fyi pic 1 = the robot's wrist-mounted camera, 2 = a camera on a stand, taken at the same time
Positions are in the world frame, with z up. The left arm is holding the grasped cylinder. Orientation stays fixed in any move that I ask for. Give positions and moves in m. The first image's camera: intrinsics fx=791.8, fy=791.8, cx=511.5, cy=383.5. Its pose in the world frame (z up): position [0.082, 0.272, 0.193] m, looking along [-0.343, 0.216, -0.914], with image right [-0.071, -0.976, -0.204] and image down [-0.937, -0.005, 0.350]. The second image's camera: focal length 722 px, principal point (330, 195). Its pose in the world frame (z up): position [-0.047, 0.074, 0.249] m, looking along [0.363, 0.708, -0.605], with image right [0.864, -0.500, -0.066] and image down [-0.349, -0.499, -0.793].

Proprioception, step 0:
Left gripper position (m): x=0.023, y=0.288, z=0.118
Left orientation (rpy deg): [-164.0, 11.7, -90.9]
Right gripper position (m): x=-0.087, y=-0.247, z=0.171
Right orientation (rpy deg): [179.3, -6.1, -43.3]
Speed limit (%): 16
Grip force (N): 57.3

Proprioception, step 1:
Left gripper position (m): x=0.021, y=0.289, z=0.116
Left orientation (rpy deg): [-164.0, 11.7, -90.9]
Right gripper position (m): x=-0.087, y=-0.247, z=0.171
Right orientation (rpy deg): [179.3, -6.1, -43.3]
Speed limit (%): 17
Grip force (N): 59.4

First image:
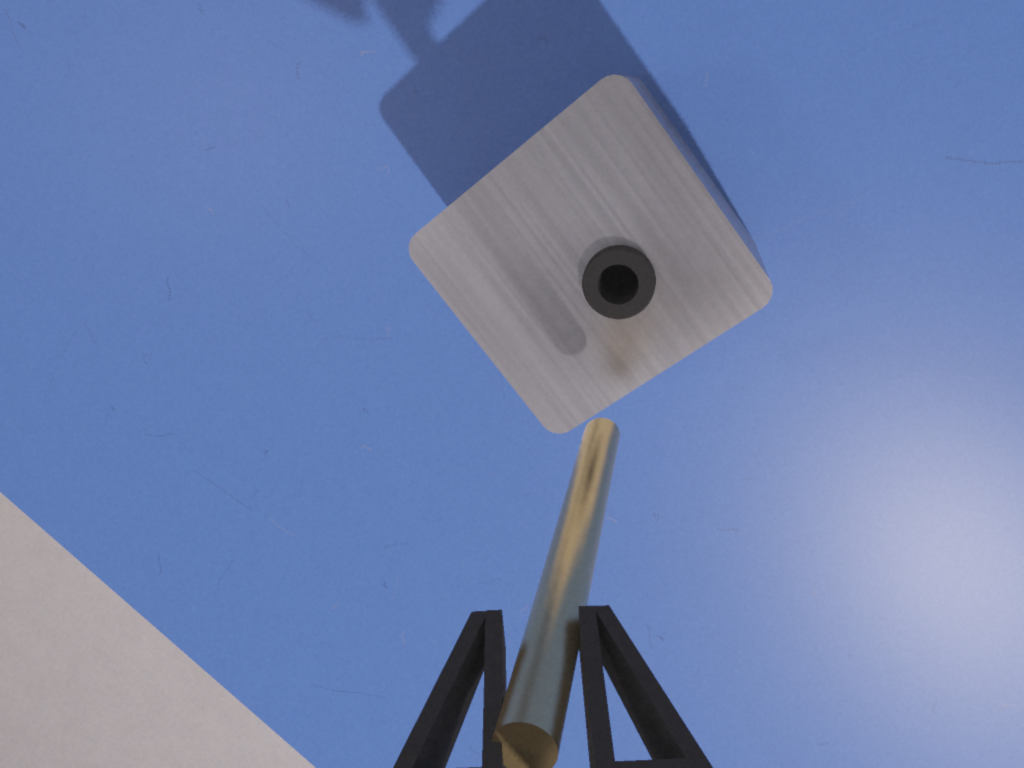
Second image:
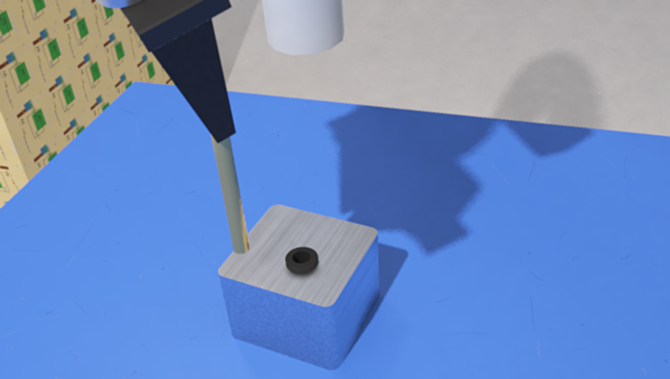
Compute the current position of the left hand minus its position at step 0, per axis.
x=-0.002, y=0.001, z=-0.002
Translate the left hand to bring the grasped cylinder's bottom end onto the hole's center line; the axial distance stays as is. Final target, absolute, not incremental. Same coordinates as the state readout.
x=0.046, y=0.287, z=0.116
